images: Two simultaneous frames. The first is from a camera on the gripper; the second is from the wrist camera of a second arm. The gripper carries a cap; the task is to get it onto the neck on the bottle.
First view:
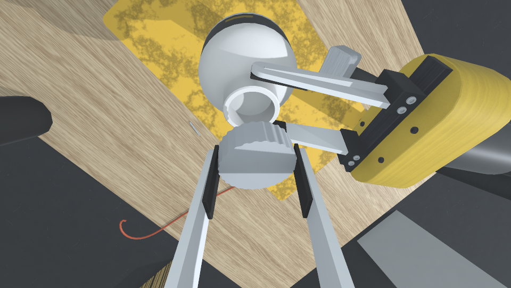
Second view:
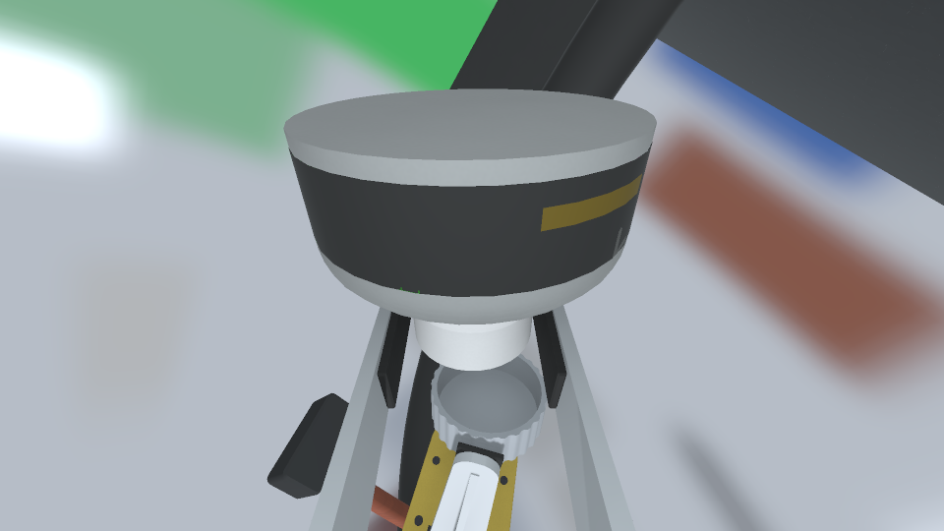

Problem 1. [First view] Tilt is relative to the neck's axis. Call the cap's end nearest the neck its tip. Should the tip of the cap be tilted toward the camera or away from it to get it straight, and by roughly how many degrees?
Toward the camera, 2°

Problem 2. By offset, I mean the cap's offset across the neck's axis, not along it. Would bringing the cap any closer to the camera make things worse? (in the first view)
No

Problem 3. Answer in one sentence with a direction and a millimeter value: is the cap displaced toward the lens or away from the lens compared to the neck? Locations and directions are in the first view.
It is displaced 6.4 mm away from the lens.

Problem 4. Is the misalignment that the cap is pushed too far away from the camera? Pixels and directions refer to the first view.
Yes

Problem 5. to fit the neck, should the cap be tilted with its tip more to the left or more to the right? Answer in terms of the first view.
right

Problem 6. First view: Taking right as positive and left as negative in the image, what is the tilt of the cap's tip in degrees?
-3°

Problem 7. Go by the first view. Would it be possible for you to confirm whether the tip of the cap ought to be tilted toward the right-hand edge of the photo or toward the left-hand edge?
It ought to be tilted toward the right-hand edge.
